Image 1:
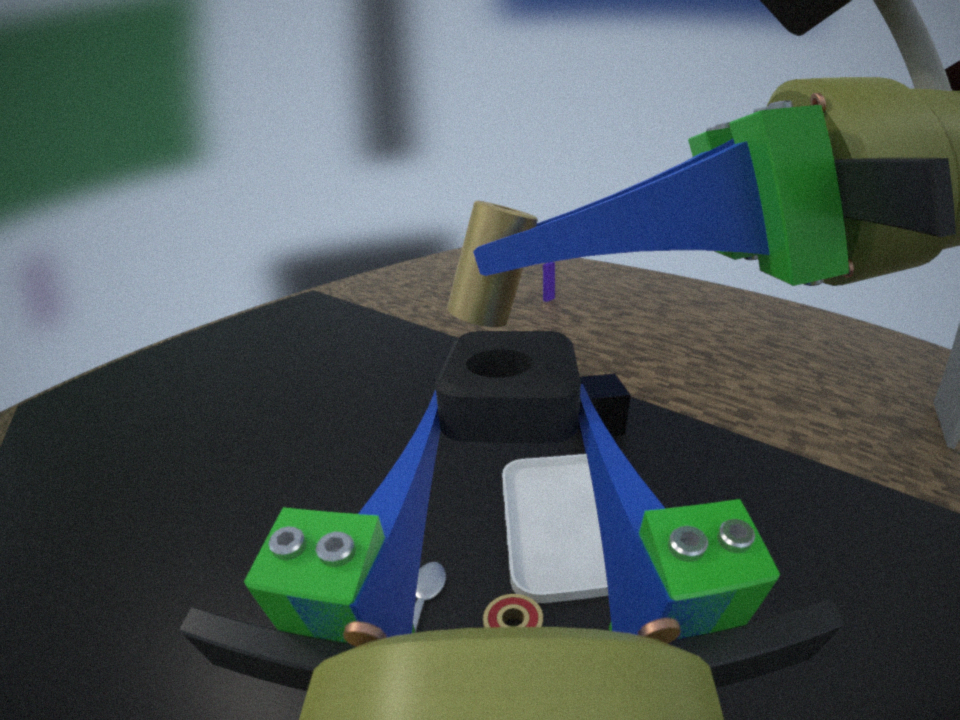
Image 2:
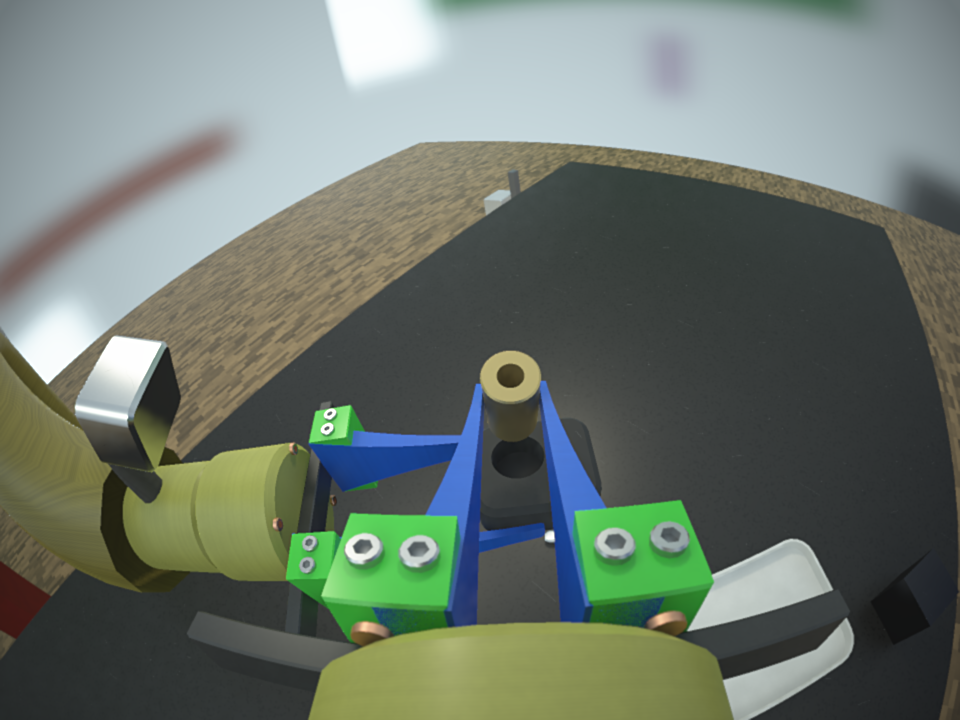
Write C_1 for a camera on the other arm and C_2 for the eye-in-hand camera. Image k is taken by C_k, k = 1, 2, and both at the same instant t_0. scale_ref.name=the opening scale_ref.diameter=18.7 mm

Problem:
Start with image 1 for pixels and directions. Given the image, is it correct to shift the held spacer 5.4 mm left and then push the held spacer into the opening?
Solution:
Not yet. That move goes the wrong way. Swing the held spacer's rear end 17.5° left, pivoting on its tip. Shift the held spacer 5.4 mm right. Then slide it straight in.
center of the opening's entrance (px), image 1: (499, 362)
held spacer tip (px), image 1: (477, 314)
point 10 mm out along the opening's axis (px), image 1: (498, 329)
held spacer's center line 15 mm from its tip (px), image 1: (491, 261)
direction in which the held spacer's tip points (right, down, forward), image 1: [-0.25, 0.88, 0.40]
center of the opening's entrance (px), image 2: (517, 456)
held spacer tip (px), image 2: (512, 418)
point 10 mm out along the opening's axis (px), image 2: (515, 438)
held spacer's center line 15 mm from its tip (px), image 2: (511, 398)
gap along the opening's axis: 14.3 mm
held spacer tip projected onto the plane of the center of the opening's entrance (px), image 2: (515, 444)
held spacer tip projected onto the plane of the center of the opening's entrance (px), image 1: (480, 362)
